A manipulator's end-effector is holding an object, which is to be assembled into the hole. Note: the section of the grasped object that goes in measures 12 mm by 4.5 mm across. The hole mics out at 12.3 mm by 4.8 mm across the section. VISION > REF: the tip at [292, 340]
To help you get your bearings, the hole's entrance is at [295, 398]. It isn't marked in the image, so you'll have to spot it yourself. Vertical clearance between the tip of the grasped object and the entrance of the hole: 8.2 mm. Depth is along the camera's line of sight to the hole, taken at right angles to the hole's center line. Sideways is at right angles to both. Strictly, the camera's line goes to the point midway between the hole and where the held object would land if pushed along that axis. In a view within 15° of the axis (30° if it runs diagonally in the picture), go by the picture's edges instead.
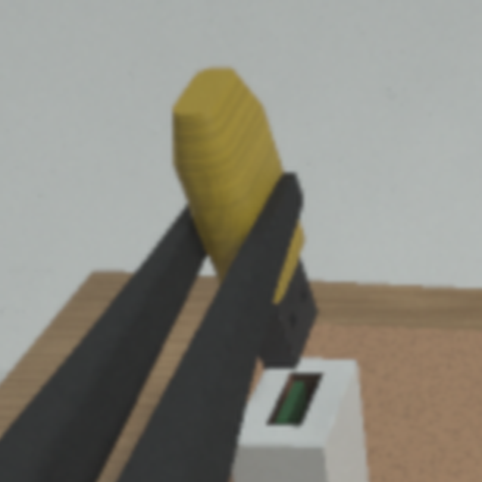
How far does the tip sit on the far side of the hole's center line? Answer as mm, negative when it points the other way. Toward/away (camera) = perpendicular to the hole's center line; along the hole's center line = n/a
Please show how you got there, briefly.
Tip at [292, 340], hole at [295, 398]
Gap along the axis ≈ 8.2 mm
Pushed straight in, it lands at [298, 389]
Its miss has a component of 8.7 px away from the camera
Scale that way ≈ 4.24 px/mm
Offset = 8.7 / 4.24 = 2.1 mm
Final answer: +2.1
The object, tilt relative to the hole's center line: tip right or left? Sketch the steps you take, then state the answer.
Tip at [292, 340]
30 mm back along its center line: [226, 153]
If it were straight, that would be at [266, 139]
The difference has a component of 41.1 px left
At about 8.95 px/mm, that's 41.1 / 8.95 = 4.6 mm
Its top leans asin(4.6 / 30) = 9° that way, so its tip points right
Final answer: Right
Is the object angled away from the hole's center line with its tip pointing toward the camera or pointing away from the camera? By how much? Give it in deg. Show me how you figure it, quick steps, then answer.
If it were straight, the object would be seen about 56° from end-on
It's seen about 52° from end-on
Its top leans 56 - 52 = 4° toward the camera, so its tip points away from the camera
Final answer: Away, 4 degrees
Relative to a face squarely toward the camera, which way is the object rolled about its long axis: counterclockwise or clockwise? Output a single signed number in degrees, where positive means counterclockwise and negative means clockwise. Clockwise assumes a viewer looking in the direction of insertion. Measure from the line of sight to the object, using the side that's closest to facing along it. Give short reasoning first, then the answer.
Across its tip, its midline runs from [275, 341] to [309, 340]
Square to the camera, that would run from [275, 346] to [309, 335]
So it's rolled about 25° clockwise
Final answer: -25
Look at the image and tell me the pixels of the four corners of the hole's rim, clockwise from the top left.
[290, 371], [324, 372], [301, 426], [264, 425]
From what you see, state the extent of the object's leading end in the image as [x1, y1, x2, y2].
[263, 311, 319, 371]
